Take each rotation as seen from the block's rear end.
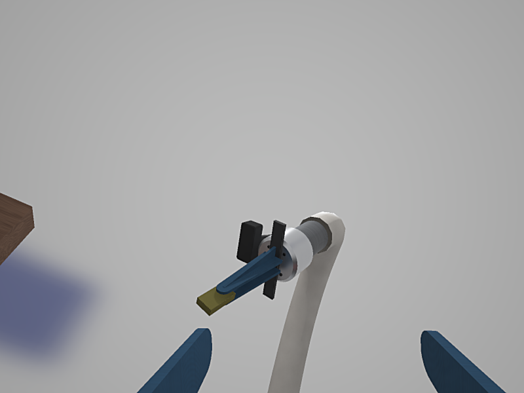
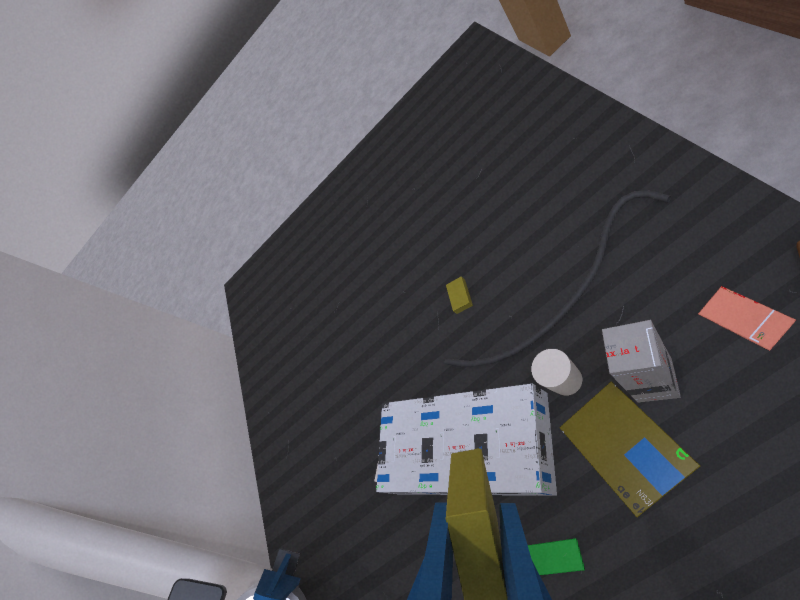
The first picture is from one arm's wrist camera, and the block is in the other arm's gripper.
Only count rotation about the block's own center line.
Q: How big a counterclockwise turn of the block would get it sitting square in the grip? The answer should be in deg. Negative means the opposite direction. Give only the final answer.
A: -10
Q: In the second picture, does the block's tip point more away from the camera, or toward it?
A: away
